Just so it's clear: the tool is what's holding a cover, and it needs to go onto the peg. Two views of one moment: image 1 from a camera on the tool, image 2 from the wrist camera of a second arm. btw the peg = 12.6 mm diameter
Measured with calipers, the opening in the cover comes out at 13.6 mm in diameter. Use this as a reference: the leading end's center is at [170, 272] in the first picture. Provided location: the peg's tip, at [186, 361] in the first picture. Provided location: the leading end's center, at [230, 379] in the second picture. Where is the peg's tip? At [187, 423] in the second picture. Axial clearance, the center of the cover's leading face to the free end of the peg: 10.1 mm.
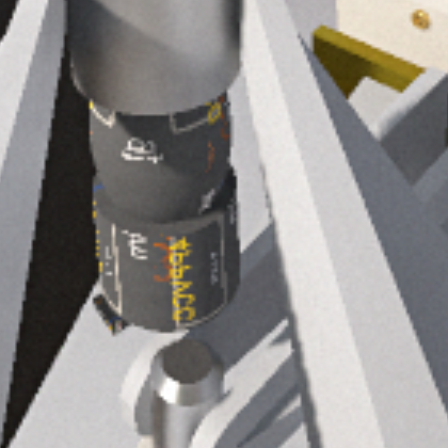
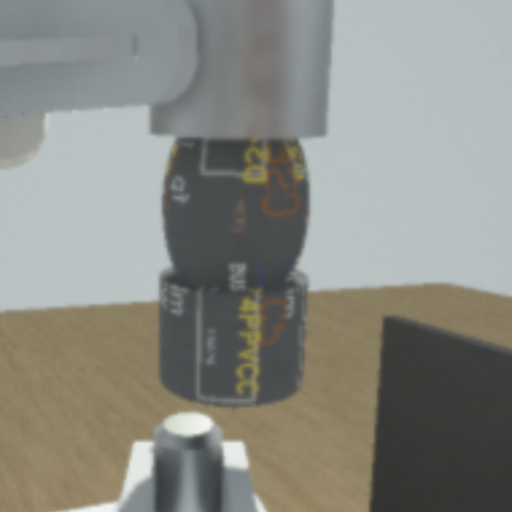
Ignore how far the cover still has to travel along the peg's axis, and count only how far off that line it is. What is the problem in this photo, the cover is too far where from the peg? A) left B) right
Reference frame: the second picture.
B

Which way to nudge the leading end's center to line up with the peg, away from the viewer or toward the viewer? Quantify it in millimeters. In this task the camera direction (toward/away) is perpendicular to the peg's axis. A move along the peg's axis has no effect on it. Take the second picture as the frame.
Away, 3.4 mm

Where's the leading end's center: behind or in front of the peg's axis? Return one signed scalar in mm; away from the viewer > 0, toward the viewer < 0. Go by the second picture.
-3.4

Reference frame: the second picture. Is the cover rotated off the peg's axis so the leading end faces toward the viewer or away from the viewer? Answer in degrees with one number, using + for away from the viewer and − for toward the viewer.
-2

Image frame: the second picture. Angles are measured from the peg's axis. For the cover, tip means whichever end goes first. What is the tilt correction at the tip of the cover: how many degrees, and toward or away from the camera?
2° away from the camera
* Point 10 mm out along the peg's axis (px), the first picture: [185, 311]
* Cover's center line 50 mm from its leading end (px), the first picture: [152, 12]
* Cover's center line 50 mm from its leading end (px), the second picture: [238, 73]
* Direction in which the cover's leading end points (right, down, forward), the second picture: [-0.01, 0.96, 0.26]
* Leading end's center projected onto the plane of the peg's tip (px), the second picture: [230, 432]
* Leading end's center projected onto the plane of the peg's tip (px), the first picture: [171, 321]
